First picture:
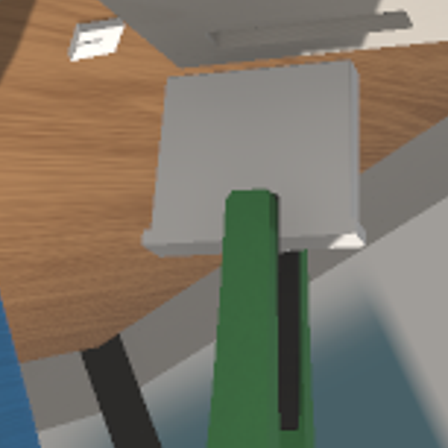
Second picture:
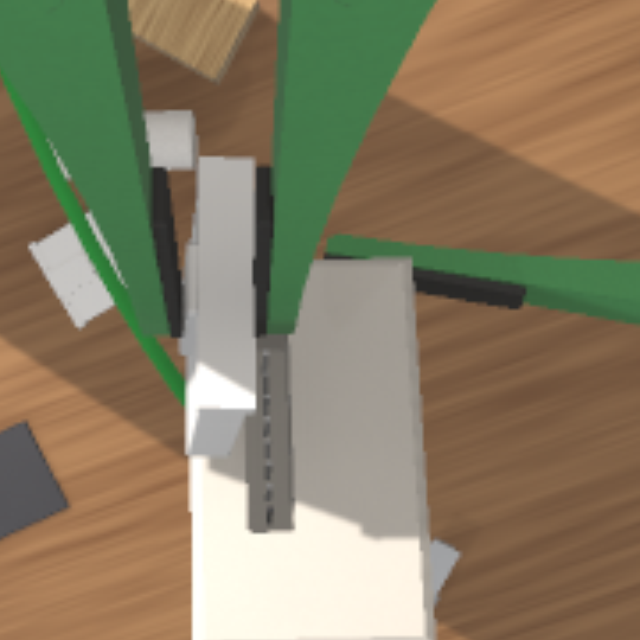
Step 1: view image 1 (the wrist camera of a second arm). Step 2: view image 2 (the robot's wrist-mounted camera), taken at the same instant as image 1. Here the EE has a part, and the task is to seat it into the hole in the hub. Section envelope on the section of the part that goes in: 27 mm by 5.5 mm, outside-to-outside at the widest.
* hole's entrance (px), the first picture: (307, 30)
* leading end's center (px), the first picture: (262, 75)
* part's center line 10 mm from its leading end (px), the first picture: (258, 141)
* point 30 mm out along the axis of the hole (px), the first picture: (307, 257)
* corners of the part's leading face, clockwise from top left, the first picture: (165, 76), (351, 58), (359, 75), (180, 92)
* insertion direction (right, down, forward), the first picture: [-0.01, -0.94, 0.35]
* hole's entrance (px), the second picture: (268, 426)
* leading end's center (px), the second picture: (208, 354)
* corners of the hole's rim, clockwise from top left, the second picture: (242, 325), (288, 324), (295, 531), (247, 532)
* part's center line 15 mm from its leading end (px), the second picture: (218, 311)
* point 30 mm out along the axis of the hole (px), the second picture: (275, 347)
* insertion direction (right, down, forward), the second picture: [-0.01, 0.24, 0.97]
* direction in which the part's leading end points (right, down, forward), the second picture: [-0.11, 0.23, 0.97]
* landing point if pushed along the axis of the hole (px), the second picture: (209, 362)
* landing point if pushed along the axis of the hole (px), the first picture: (262, 56)
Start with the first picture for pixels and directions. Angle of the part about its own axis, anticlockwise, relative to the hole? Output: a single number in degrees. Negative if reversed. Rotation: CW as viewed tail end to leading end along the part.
-1
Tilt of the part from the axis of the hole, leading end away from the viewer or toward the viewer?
away
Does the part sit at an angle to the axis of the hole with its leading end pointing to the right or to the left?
right
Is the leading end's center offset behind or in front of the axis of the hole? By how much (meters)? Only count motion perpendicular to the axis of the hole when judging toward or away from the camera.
0.010 m behind
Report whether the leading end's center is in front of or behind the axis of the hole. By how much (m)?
0.010 m behind
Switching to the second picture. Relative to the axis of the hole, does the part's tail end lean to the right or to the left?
right
